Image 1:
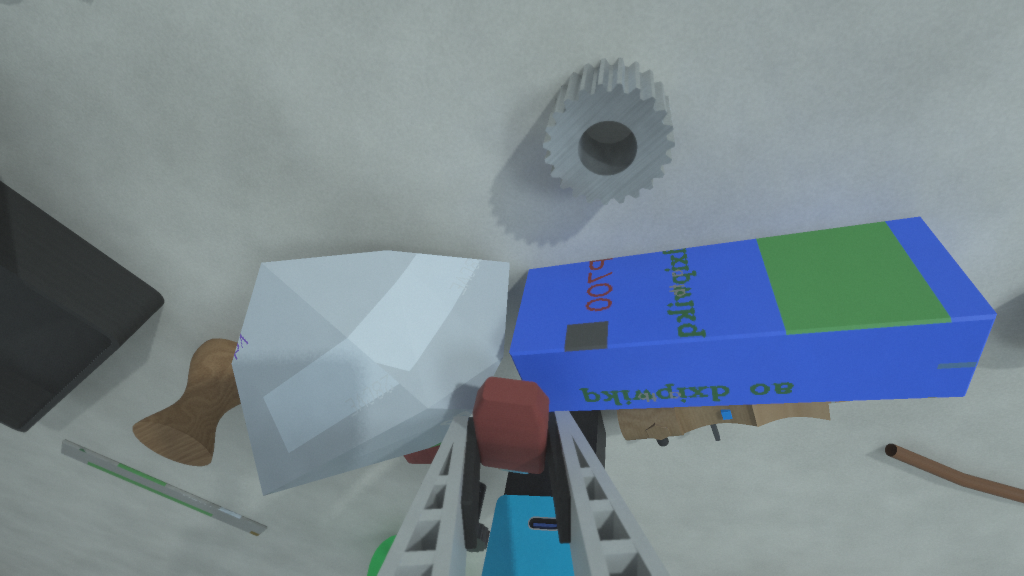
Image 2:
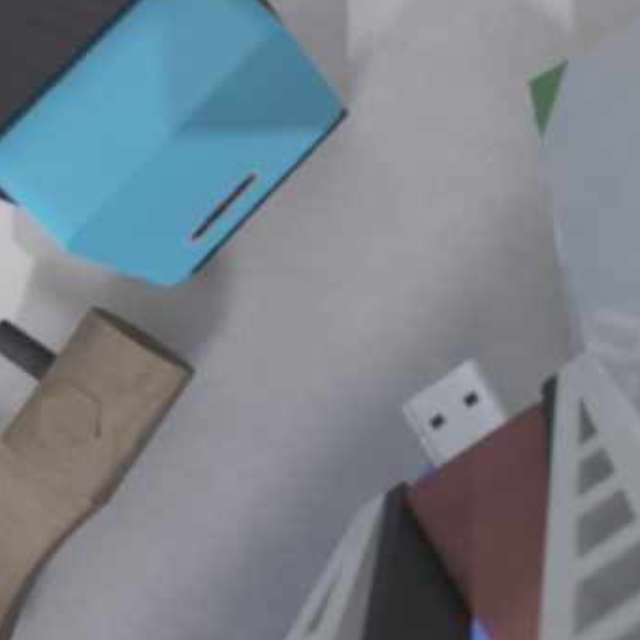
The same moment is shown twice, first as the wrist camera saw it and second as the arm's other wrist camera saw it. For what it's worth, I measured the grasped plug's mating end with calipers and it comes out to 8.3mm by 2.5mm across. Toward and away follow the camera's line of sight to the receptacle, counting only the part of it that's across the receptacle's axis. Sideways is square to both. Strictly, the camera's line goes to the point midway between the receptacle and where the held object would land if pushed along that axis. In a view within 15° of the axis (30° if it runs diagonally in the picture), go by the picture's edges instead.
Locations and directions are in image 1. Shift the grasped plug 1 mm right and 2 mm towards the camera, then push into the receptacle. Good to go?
No. Swing the grasped plug's tail end 9° left and 12° away from the camera, pivoting on its tip. Then make that move, and slide it straight in.
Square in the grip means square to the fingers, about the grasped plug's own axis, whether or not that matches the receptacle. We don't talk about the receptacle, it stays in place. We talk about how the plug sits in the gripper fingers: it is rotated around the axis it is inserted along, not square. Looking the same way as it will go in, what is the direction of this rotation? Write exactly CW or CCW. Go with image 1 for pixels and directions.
CW
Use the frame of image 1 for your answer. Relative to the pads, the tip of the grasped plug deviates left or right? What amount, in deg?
0°
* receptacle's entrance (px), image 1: (544, 523)
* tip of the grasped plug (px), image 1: (514, 467)
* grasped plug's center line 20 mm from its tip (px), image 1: (512, 428)
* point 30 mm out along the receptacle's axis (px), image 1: (517, 465)
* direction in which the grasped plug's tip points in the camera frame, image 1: [0.02, 0.69, 0.73]
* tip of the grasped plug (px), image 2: (437, 380)
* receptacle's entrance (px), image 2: (223, 206)
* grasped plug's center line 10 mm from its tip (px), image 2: (494, 475)
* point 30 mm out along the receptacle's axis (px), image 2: (450, 427)
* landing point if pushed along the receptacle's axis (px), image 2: (242, 193)
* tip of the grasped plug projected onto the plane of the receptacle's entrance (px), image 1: (537, 517)
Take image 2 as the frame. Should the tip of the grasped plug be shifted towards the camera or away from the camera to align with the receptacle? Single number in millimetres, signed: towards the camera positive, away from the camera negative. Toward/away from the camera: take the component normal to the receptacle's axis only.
1
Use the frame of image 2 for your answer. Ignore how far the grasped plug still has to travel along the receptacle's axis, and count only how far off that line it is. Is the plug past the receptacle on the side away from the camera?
Yes
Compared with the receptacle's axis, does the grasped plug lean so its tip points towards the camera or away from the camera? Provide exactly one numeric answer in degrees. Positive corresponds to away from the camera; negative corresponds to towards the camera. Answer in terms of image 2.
5
